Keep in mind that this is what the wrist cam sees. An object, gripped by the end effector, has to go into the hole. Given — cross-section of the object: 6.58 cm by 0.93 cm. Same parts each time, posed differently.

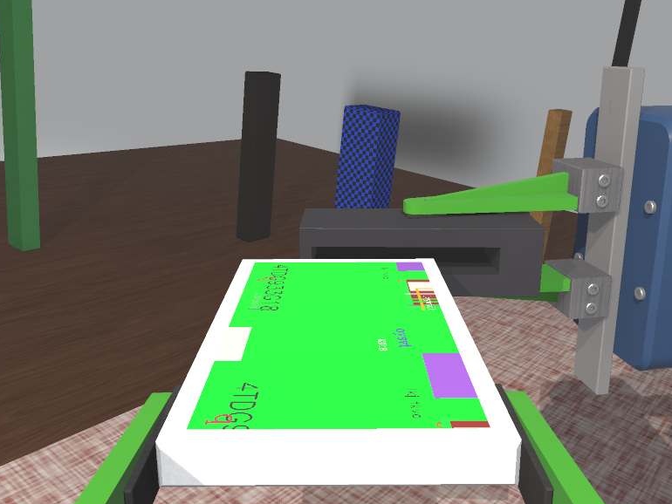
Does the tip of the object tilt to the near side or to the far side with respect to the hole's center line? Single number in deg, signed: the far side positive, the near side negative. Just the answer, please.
+1

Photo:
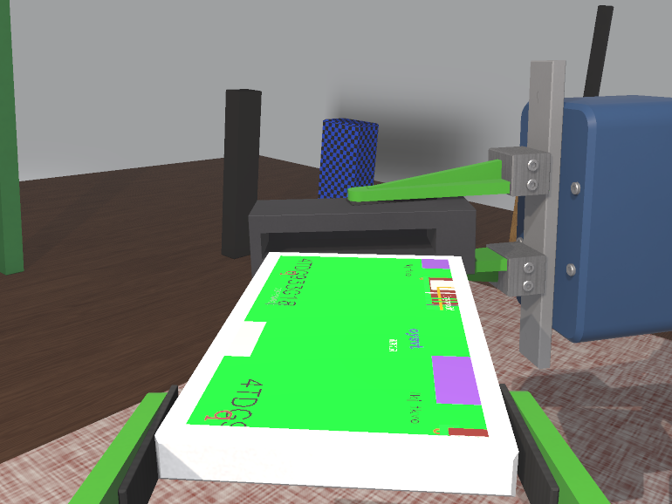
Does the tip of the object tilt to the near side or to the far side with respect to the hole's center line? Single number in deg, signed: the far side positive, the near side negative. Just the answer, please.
-1

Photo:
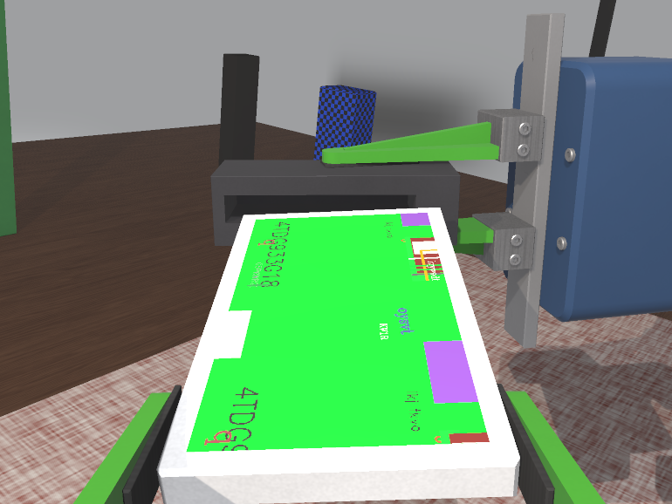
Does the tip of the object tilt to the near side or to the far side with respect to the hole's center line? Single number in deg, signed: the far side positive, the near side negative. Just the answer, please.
-8

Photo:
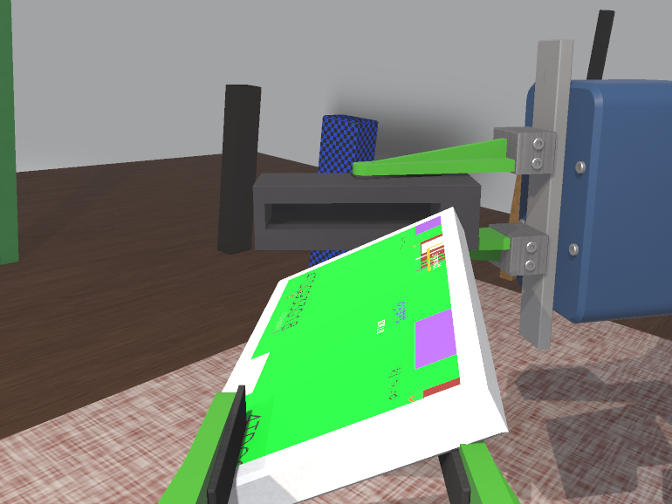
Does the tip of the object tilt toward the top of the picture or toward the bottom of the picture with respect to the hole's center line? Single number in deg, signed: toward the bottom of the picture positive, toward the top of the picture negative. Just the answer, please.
-4

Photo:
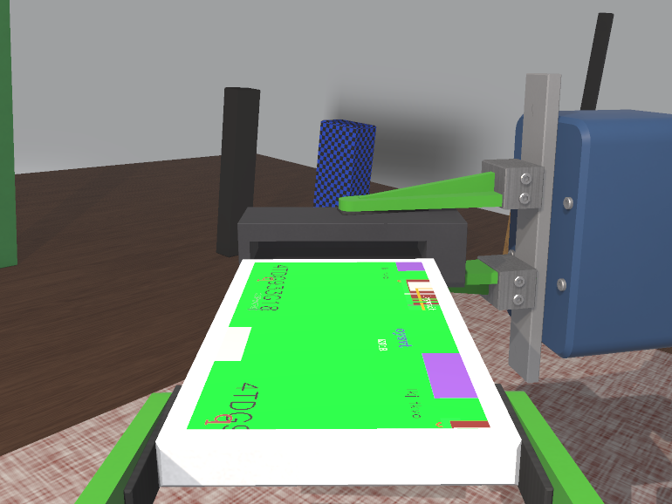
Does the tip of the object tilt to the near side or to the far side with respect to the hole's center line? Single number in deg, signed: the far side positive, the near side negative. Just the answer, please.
0

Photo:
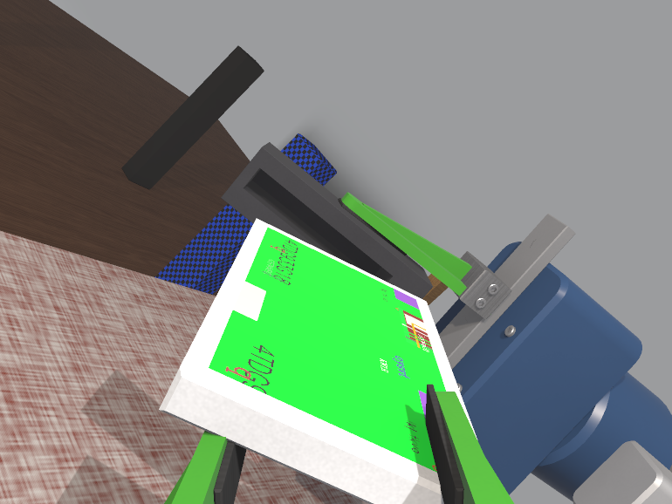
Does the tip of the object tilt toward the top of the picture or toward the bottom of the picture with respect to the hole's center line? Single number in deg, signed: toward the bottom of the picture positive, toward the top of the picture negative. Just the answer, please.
-3
